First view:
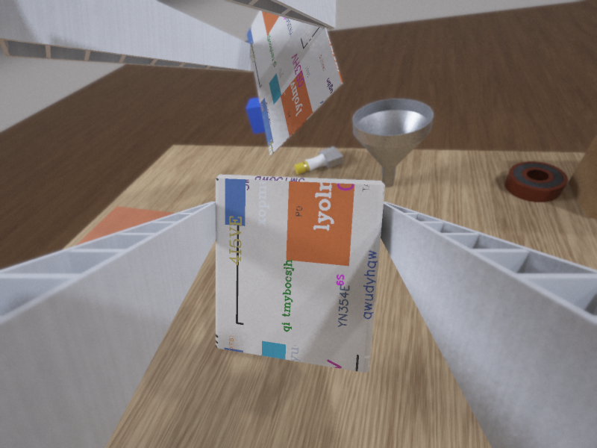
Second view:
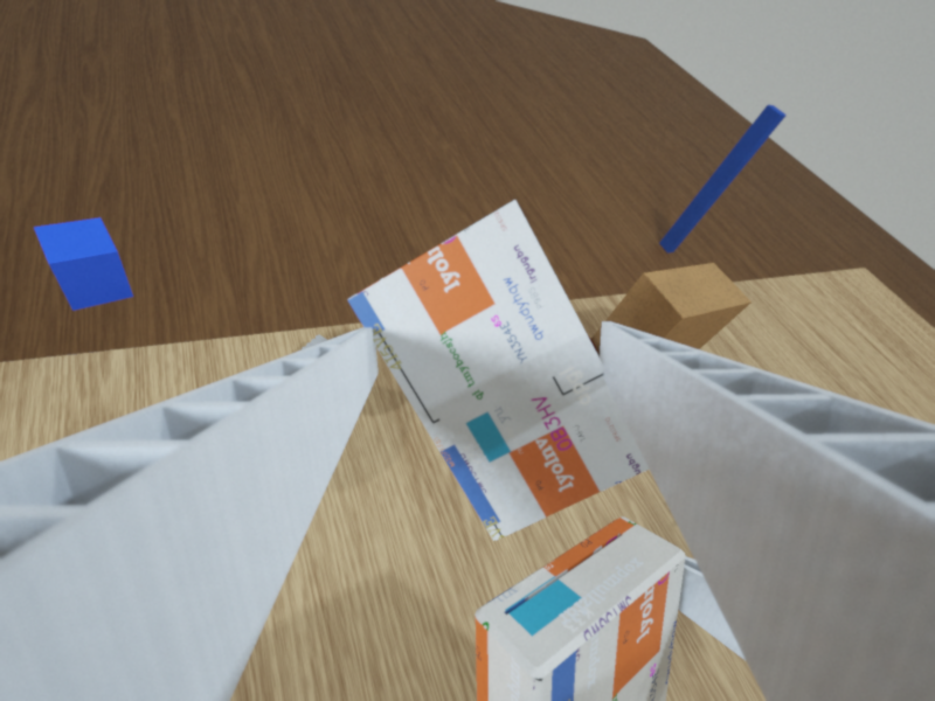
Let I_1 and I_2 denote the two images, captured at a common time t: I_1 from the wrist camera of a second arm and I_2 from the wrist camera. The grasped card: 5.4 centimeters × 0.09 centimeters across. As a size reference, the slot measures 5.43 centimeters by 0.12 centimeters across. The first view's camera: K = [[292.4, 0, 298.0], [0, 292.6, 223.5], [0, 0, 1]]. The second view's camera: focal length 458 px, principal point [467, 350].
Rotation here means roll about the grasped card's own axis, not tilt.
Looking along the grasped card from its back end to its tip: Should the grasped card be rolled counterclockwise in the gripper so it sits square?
Yes

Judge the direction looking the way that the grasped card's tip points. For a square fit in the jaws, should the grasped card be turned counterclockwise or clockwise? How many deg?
Counterclockwise, 2°
